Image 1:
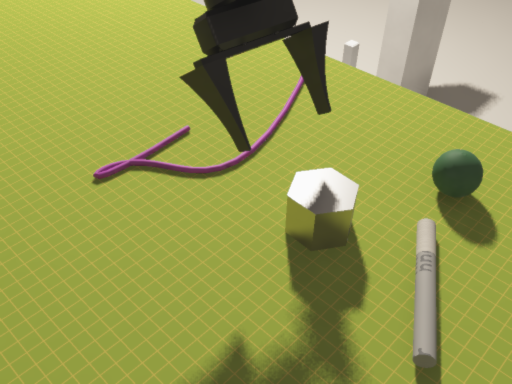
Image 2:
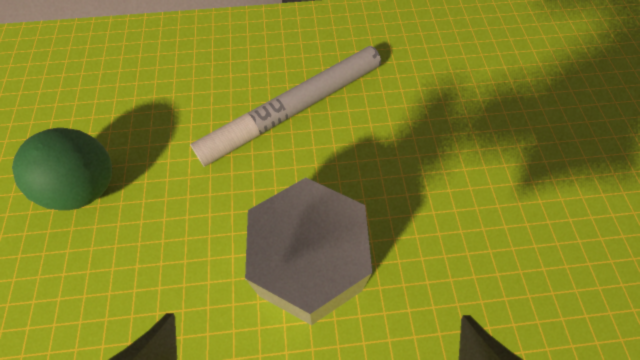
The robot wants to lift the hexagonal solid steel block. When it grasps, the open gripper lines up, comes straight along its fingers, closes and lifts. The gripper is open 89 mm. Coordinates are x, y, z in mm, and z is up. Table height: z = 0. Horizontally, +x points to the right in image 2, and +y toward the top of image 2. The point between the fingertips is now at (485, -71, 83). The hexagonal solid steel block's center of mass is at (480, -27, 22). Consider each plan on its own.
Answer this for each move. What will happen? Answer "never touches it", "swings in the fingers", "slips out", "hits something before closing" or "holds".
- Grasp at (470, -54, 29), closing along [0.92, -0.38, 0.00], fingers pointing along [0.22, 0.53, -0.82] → slips out
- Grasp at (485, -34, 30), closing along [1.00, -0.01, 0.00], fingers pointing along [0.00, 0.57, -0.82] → holds
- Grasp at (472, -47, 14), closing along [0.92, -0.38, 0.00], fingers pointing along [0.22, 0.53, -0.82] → slips out
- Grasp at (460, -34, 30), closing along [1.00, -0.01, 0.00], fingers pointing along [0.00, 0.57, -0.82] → hits something before closing
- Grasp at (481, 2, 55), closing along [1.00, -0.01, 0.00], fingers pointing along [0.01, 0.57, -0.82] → never touches it
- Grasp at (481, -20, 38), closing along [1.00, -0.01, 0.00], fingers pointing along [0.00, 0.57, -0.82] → holds
